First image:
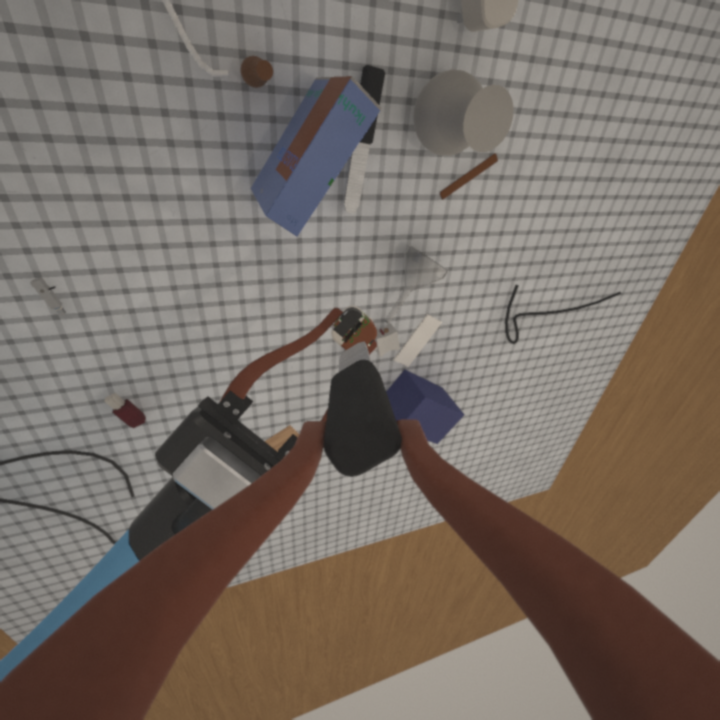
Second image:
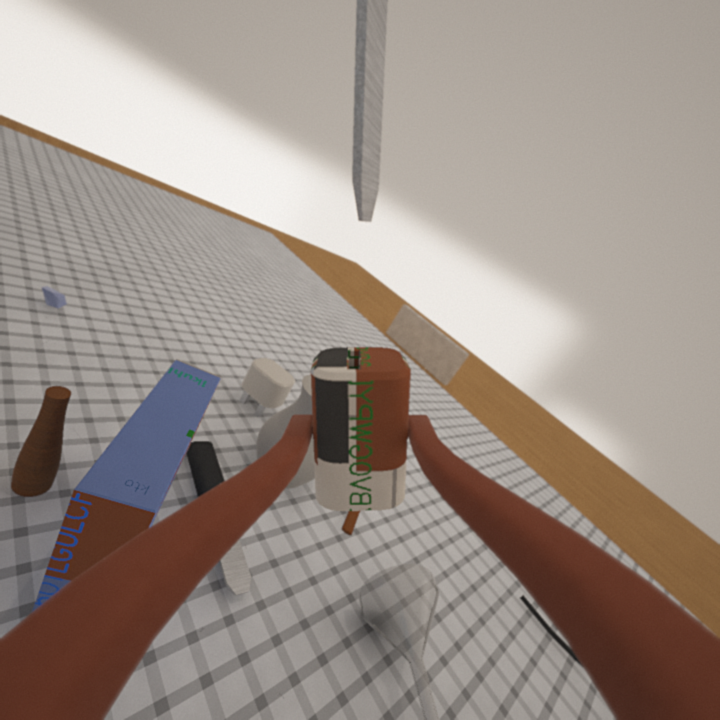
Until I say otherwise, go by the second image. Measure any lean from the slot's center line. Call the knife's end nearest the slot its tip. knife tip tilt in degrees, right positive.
-2

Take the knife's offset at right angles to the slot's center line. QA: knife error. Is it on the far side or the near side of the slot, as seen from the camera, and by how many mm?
Near side, 3 mm

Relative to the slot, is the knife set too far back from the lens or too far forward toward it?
Too far forward toward the lens, 3 mm.

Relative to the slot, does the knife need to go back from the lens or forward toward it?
Back from the lens, 3 mm.

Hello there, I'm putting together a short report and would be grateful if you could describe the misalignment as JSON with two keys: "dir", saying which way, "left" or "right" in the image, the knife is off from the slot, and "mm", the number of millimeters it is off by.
{"dir": "right", "mm": 3}
